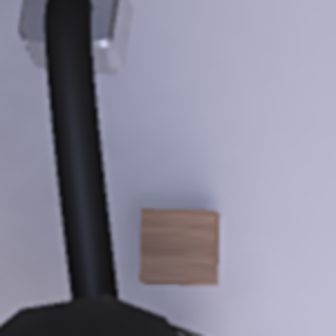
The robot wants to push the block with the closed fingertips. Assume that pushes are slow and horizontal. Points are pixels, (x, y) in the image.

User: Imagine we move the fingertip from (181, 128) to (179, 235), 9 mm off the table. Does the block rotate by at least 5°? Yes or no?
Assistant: No
